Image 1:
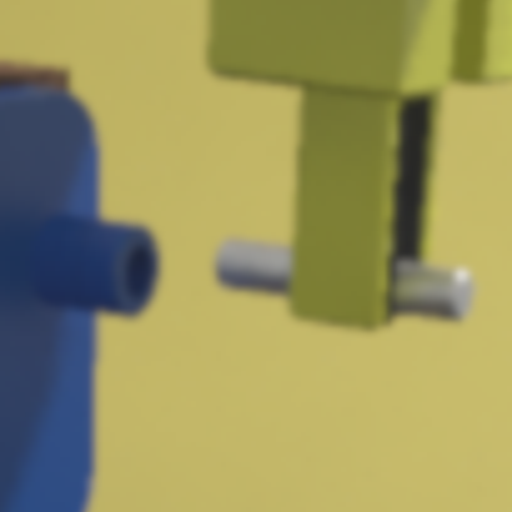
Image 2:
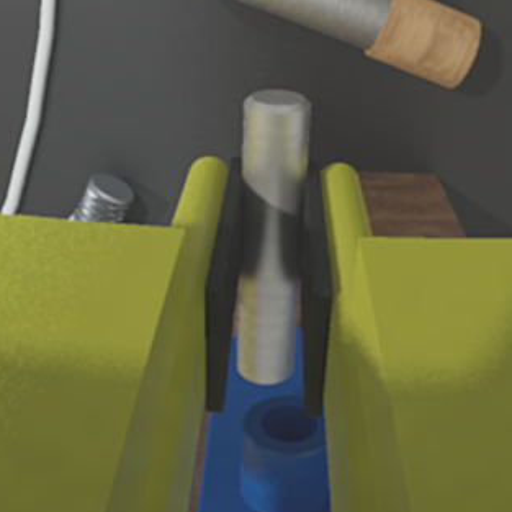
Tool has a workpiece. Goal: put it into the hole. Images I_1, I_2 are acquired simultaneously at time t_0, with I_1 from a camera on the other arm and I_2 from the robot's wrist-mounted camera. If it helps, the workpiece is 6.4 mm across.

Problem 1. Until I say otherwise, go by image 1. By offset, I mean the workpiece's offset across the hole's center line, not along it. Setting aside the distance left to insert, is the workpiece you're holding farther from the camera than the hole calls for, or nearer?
Farther
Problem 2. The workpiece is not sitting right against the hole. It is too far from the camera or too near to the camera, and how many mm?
Too far from the camera, by 2.7 mm.
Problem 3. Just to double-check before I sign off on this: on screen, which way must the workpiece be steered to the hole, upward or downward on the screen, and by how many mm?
Downward, 2.6 mm
